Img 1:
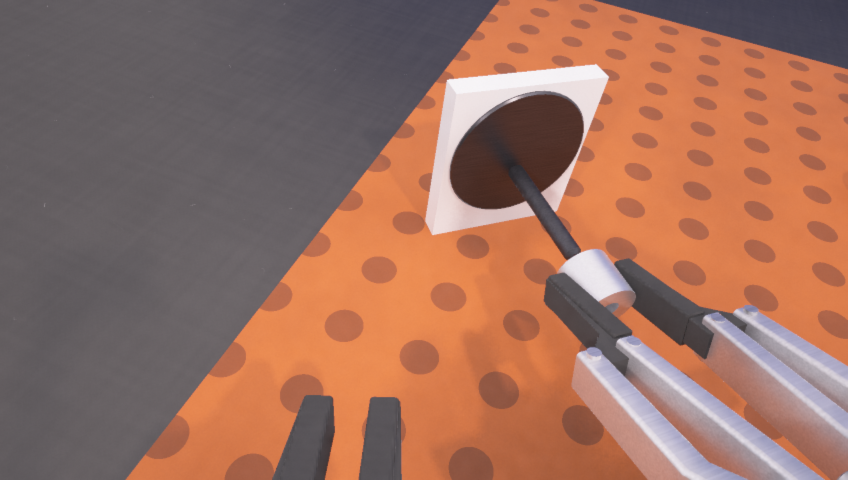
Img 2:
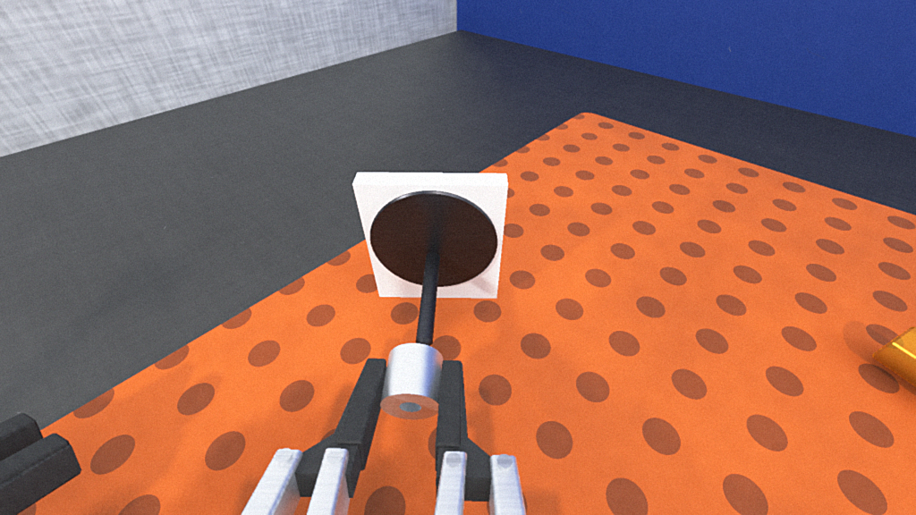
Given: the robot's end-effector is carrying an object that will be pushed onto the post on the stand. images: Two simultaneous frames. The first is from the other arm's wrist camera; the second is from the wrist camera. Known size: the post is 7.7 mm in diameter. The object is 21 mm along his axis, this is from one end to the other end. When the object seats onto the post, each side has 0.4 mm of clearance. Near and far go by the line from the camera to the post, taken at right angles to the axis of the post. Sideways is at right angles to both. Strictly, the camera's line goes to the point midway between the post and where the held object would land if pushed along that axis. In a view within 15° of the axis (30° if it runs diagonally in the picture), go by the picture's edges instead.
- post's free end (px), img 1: (574, 256)
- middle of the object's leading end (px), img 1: (580, 268)
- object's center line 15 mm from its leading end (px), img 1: (599, 296)
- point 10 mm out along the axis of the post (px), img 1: (587, 274)
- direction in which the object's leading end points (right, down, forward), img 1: [-0.34, -0.71, 0.61]
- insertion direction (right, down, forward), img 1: [-0.34, -0.71, 0.61]
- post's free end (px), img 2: (423, 345)
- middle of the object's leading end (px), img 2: (416, 357)
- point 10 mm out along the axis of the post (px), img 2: (421, 365)
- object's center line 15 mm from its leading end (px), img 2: (412, 391)
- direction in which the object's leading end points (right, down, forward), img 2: [0.02, -0.69, 0.72]
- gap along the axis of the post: 7.3 mm
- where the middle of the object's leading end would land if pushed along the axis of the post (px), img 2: (417, 343)
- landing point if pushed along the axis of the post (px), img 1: (571, 255)

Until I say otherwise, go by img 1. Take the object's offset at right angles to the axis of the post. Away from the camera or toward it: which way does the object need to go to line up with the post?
away

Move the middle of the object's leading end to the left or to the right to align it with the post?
right

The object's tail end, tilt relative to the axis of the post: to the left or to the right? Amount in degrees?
0°
